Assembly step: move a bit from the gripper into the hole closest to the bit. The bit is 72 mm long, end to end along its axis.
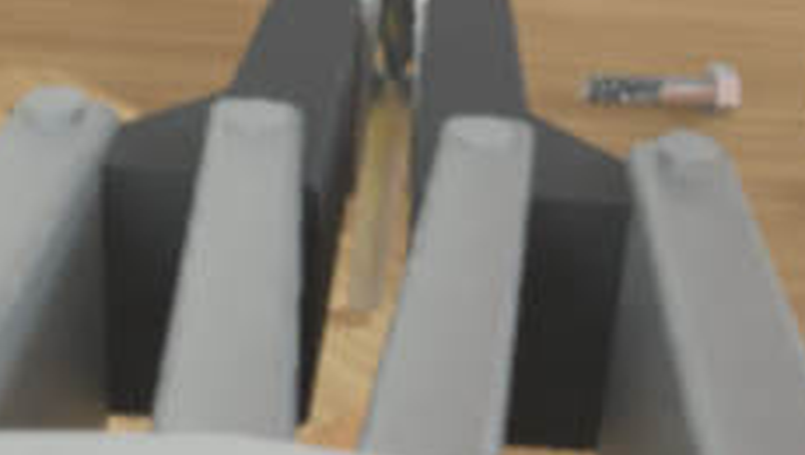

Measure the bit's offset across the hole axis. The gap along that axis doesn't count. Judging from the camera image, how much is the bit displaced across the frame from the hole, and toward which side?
1.6 mm toward the right
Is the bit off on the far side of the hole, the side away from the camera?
No
